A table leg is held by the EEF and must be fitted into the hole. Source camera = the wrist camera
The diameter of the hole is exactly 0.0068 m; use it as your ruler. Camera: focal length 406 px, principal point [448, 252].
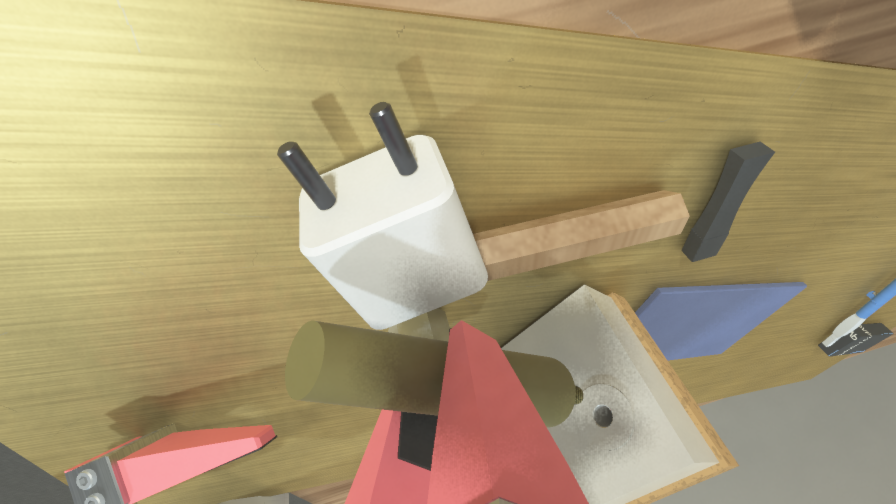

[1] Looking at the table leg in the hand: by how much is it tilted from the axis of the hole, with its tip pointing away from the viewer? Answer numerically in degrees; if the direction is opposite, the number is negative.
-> 3

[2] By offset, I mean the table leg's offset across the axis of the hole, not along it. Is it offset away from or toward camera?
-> Away

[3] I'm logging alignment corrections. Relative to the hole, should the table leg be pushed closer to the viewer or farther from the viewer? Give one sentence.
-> It should be pushed closer to the viewer.

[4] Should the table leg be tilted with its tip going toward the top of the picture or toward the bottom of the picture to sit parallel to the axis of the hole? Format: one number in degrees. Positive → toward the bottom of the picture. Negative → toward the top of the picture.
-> 1

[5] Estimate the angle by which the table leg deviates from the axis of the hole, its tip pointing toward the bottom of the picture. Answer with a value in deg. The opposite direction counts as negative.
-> -1
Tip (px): [575, 395]
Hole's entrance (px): [602, 416]
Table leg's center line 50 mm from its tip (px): [476, 381]
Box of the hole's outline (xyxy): [593, 405, 612, 426]
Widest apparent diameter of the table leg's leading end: 19 px
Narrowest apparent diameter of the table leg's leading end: 16 px
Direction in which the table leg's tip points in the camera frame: [0.70, 0.29, 0.65]
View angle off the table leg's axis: 28 deg
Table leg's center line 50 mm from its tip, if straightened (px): [469, 376]
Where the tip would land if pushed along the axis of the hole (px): [593, 398]
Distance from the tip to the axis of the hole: 6.4 mm
